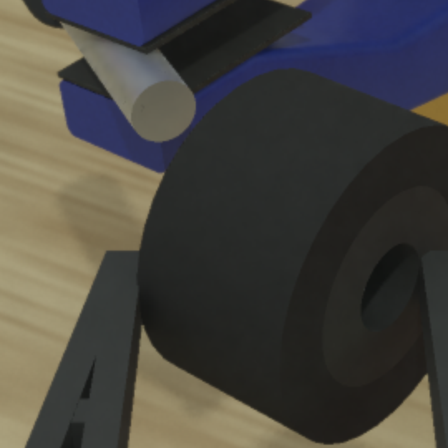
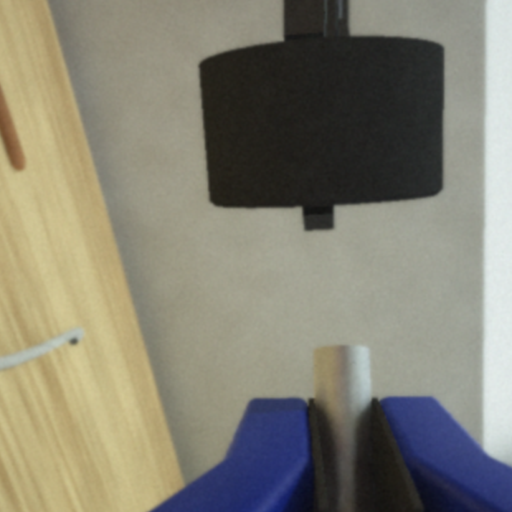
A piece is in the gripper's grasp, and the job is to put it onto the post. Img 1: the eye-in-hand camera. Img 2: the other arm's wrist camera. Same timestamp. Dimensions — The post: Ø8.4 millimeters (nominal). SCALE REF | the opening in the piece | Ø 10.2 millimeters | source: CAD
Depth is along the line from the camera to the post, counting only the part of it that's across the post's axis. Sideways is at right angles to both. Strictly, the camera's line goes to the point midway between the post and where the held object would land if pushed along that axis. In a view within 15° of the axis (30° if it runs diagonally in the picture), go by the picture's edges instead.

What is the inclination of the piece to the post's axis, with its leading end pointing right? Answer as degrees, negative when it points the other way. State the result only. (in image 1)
-23.2

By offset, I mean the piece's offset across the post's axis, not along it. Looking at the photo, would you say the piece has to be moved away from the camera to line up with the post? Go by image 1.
No

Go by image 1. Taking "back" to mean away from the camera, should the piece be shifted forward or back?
forward
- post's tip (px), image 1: (163, 111)
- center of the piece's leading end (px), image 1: (245, 219)
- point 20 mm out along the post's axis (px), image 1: (222, 191)
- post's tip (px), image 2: (340, 350)
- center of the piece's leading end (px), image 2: (324, 199)
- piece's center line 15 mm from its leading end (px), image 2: (321, 98)
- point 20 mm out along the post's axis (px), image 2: (337, 225)
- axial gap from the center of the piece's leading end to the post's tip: 24.0 mm
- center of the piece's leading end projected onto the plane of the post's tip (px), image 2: (328, 349)
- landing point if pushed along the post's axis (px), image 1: (173, 122)

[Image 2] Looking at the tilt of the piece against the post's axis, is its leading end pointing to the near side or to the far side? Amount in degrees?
26.7° to the far side

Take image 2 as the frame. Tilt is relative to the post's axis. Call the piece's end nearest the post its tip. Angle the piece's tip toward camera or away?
toward

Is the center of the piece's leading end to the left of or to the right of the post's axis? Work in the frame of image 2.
left

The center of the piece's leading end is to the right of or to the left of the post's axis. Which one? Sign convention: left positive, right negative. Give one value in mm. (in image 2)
+1.8
